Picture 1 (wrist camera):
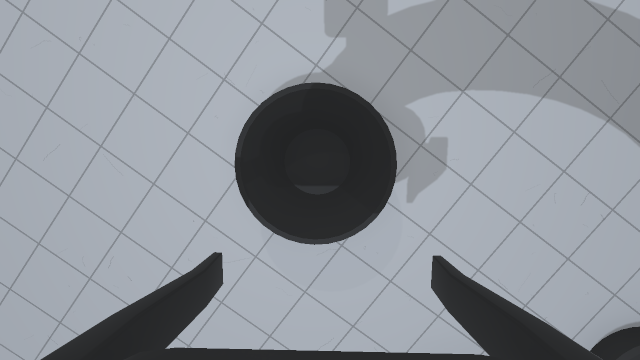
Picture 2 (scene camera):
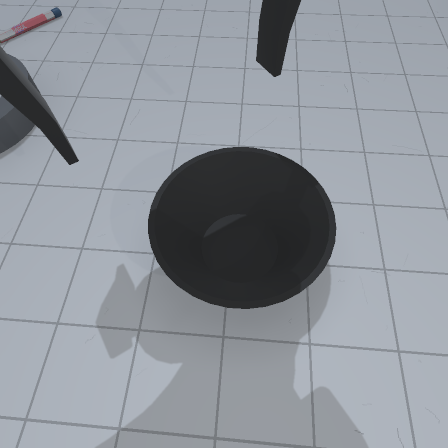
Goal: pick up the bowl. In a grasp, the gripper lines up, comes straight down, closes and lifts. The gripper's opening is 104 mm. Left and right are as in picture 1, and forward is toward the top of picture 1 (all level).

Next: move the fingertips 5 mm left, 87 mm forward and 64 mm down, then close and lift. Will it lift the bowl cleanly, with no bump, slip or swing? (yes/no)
no
